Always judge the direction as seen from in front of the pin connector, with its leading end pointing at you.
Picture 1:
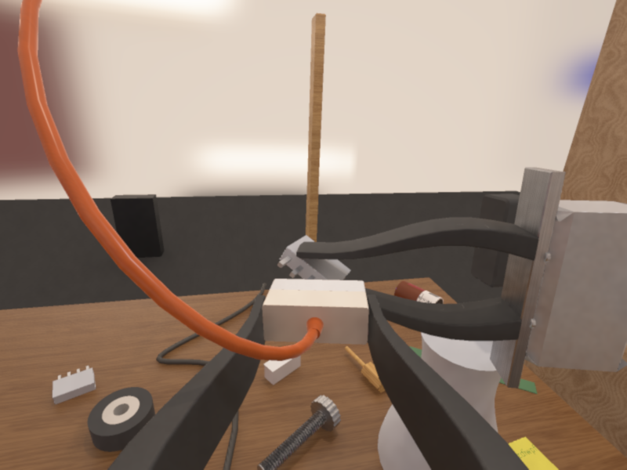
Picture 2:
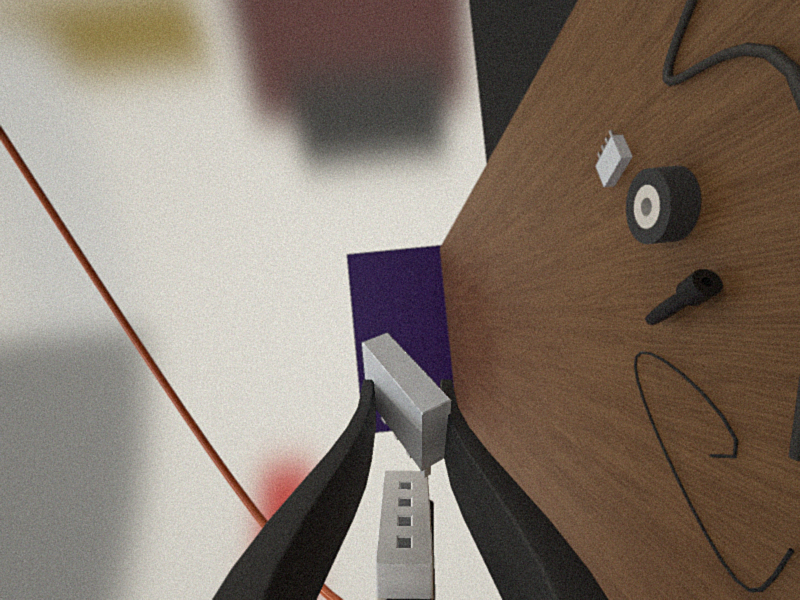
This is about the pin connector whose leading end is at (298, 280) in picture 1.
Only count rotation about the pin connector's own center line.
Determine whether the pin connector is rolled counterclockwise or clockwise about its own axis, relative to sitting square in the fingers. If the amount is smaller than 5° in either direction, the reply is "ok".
clockwise
